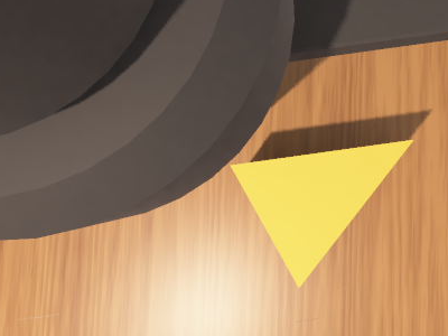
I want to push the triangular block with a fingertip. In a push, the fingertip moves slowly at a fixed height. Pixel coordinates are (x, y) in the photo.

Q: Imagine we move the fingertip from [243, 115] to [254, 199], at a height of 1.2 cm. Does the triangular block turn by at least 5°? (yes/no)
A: yes

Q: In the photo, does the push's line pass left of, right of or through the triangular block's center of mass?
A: Left of it

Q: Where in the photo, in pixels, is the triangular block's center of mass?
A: [315, 194]
